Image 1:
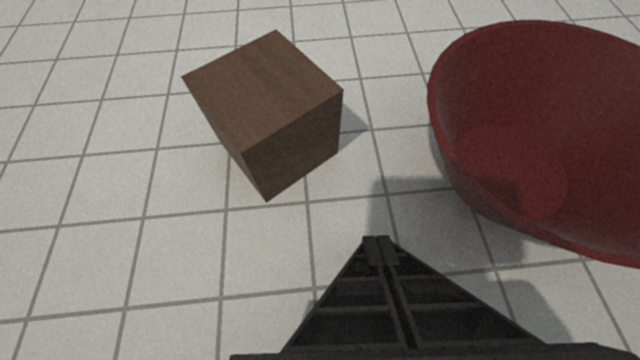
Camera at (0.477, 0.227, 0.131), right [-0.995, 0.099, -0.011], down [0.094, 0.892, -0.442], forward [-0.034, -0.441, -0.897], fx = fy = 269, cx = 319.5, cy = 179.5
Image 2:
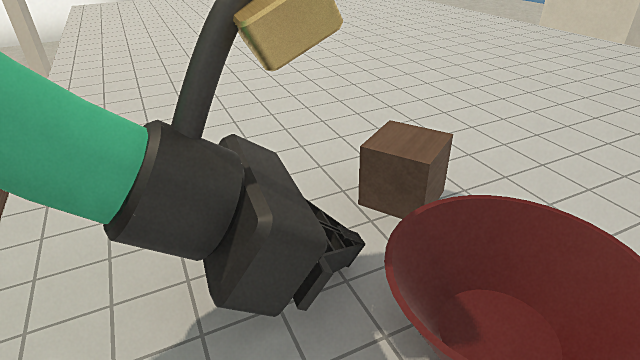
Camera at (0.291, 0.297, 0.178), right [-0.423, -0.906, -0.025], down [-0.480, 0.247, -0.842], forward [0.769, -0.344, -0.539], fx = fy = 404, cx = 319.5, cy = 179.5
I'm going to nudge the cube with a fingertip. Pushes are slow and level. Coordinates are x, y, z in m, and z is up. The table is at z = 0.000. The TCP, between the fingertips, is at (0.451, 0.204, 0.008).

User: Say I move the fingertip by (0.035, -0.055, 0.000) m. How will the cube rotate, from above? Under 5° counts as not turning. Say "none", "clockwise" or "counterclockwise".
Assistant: none
